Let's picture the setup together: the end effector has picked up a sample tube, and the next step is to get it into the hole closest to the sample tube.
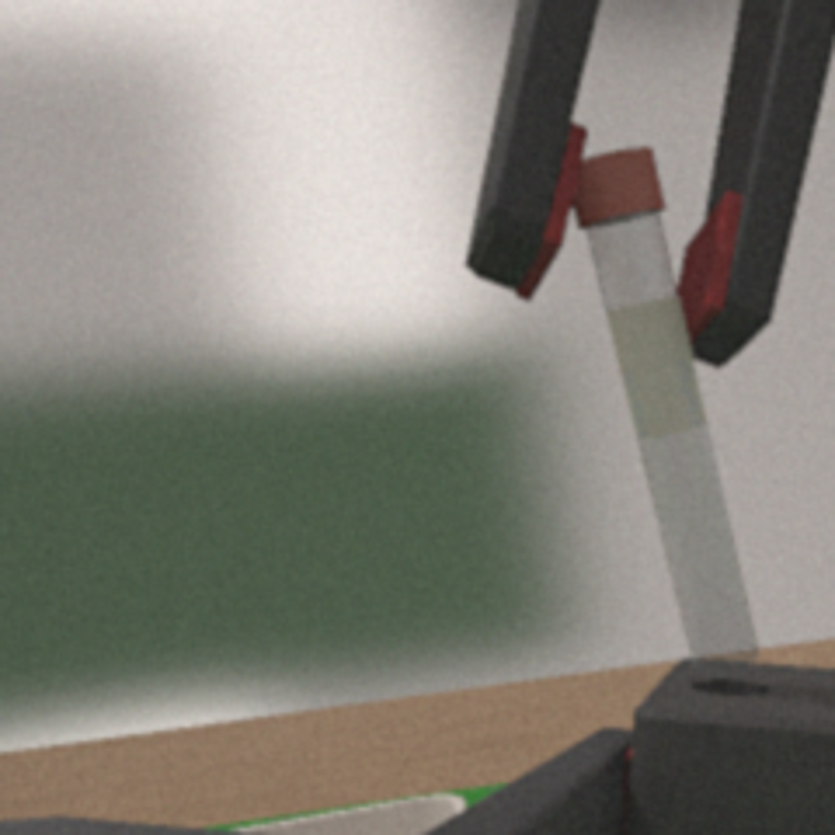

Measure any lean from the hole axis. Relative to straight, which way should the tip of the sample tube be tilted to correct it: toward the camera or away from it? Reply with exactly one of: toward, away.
toward
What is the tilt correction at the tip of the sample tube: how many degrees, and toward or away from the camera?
7° toward the camera
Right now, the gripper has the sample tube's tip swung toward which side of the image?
Right
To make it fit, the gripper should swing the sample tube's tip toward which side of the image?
Left
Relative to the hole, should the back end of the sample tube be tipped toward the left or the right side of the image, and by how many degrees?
Toward the right side, 16 degrees
